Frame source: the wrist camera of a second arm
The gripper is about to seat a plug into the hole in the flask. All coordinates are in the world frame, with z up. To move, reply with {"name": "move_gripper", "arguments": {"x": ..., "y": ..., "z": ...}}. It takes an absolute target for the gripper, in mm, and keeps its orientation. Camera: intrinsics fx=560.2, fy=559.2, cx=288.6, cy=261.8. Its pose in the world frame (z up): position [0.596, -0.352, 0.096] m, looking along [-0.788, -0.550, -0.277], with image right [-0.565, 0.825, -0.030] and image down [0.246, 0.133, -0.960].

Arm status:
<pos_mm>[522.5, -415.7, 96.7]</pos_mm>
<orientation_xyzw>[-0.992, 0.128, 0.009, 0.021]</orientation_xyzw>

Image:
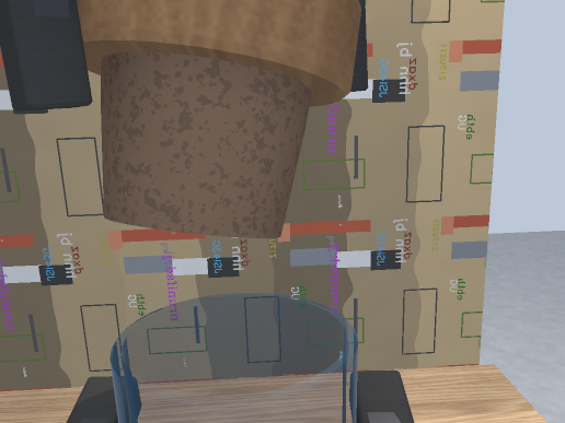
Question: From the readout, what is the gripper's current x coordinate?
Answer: 522.5
